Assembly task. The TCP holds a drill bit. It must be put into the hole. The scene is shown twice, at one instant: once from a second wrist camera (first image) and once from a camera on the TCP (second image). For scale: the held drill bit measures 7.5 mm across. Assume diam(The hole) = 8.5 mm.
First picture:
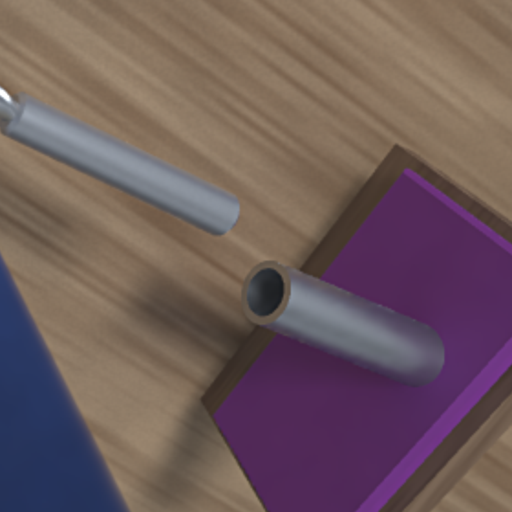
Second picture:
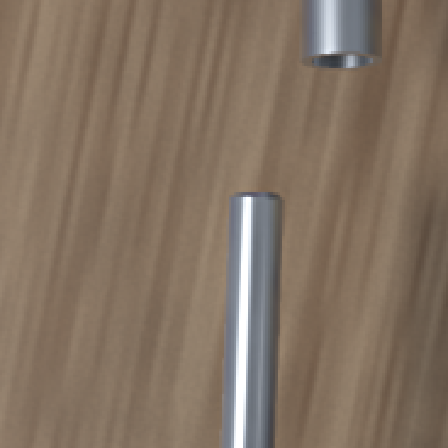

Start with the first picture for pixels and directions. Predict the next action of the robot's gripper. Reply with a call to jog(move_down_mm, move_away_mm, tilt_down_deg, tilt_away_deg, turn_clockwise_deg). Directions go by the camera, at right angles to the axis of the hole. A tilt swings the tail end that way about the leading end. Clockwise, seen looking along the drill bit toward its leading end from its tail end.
jog(9.2, 9.6, 3, -1, 0)
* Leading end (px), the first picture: (225, 216)
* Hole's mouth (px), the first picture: (265, 292)
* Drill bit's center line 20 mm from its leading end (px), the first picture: (119, 164)
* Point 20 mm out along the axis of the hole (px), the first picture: (166, 251)
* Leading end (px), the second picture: (256, 193)
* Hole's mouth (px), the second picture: (341, 61)
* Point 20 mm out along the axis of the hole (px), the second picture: (341, 204)
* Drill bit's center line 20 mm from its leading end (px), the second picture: (251, 341)
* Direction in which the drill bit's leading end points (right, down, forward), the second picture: [0.03, -1.00, -0.03]
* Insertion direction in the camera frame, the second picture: [0.00, -1.00, 0.00]
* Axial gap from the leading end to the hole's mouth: 19.1 mm
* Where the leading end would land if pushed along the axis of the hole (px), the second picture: (256, 52)
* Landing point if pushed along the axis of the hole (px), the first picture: (325, 258)
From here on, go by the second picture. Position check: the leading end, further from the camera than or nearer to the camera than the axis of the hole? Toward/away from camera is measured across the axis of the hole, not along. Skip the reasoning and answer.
Nearer
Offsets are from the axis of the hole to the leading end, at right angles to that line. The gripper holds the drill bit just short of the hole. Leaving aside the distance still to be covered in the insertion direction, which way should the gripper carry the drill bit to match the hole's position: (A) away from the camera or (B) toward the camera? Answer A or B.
A
